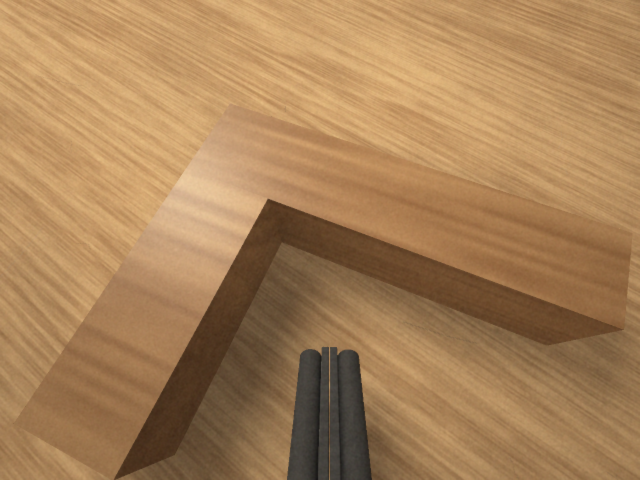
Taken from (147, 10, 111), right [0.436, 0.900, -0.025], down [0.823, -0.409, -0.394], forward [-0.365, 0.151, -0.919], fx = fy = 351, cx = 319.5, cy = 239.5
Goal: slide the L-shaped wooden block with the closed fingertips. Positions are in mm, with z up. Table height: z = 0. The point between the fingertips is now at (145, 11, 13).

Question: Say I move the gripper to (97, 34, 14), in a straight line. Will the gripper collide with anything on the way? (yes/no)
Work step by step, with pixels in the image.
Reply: Path of the gripper's tip: (329, 378) to (326, 199)
Height above the table: 13 mm to 14 mm
After 29 mm, a finger hits the L-shaped wooden block at (349, 240).
Answer: yes

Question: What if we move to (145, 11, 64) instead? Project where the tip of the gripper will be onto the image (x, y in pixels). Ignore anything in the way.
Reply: (329, 365)

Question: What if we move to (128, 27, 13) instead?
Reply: (351, 293)

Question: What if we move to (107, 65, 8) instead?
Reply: (423, 194)

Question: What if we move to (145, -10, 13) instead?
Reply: (253, 418)
